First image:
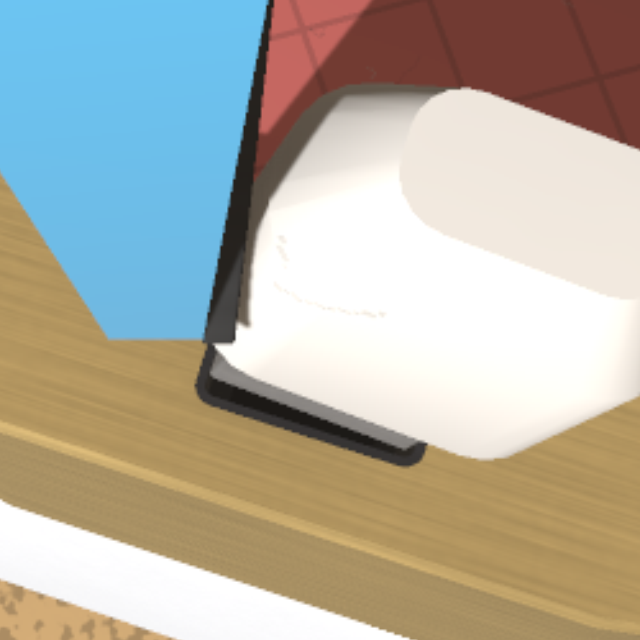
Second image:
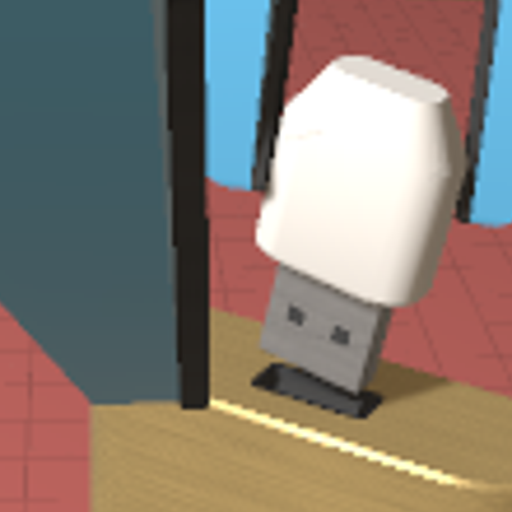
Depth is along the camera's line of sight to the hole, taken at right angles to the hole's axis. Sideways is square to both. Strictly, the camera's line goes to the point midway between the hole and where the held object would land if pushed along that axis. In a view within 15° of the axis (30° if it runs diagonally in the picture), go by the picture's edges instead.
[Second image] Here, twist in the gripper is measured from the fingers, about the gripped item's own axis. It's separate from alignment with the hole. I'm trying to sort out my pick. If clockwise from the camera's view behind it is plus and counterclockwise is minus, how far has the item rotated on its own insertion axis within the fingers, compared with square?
20°
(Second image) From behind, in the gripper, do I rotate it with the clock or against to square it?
against
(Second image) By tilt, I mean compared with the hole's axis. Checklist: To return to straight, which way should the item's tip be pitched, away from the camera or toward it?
The tip should be pitched 3° toward the camera.
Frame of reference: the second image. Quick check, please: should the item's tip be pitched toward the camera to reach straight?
Yes
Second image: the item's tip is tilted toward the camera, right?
no
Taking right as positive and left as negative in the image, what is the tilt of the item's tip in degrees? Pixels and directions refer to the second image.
-8°
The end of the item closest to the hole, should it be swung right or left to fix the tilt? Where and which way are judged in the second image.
It should be swung right.
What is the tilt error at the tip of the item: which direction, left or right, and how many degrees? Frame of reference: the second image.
Left, 8°
